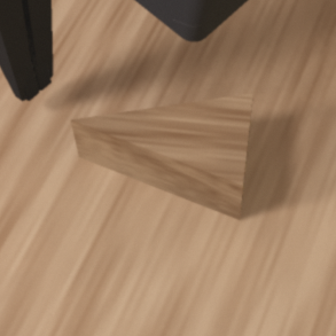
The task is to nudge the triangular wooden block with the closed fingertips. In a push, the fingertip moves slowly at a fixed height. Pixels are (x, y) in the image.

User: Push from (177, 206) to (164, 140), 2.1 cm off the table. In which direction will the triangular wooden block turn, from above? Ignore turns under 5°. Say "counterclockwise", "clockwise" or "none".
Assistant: clockwise
